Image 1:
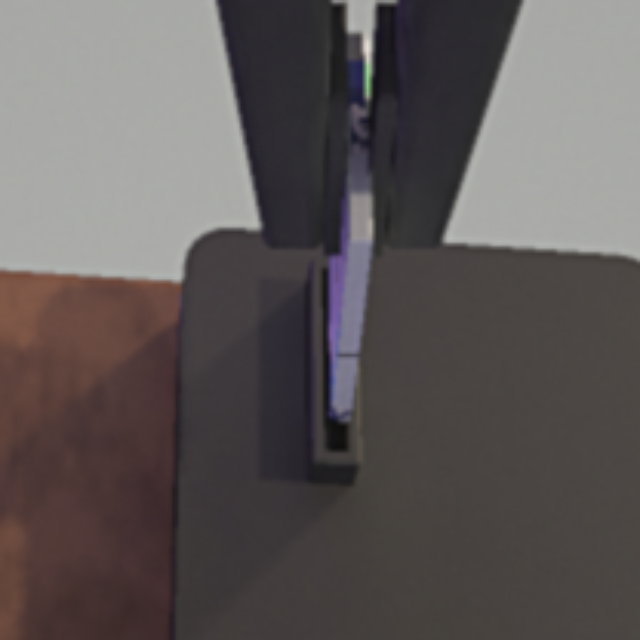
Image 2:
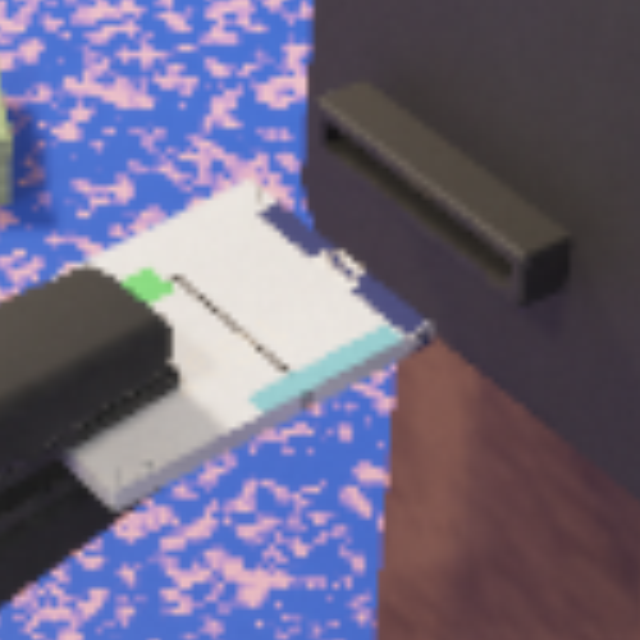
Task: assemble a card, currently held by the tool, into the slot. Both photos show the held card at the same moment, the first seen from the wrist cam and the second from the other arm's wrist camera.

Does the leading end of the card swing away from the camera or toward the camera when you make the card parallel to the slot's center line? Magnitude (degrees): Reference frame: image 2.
Away, 4°

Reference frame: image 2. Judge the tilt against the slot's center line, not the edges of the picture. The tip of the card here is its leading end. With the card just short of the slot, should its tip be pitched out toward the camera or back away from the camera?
Back away from the camera
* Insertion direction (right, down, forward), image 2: [0.82, -0.28, 0.50]
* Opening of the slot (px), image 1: (335, 357)
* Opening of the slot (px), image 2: (414, 202)
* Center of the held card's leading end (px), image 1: (339, 325)
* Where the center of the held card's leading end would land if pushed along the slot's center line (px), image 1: (327, 370)
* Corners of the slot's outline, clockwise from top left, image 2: (324, 117), (511, 262), (508, 290), (322, 145)
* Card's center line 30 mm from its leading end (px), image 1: (356, 146)
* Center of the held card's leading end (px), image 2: (340, 258)
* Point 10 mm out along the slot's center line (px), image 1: (348, 309)
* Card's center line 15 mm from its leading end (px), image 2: (196, 332)
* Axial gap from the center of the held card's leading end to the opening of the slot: 9 mm

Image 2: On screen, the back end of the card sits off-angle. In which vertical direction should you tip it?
Up

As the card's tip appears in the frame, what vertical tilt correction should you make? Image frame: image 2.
Tip tilted down
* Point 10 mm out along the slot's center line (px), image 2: (321, 241)
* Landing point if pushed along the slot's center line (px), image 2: (427, 221)
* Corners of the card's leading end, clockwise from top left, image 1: (328, 235), (346, 235), (350, 420), (331, 420)

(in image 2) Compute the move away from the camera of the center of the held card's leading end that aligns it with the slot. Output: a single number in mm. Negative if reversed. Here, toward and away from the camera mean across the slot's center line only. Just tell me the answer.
1

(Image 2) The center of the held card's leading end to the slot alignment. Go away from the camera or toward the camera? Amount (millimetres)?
Away, 1 mm

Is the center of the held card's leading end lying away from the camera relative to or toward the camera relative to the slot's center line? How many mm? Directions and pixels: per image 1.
Toward, 2 mm

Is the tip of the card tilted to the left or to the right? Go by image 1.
The tip is tilted to the right.

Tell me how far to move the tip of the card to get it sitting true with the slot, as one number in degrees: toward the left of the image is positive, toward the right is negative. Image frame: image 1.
5°
